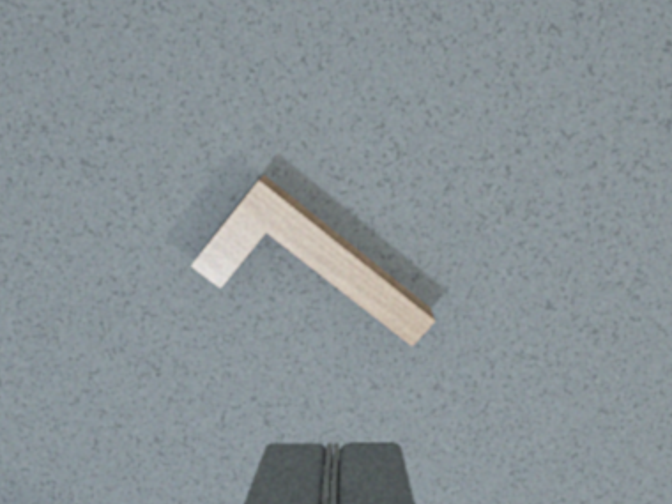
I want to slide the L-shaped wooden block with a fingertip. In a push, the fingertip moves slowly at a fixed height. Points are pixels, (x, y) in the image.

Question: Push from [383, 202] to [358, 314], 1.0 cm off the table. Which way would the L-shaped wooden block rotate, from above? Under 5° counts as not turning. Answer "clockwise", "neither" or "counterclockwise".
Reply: clockwise
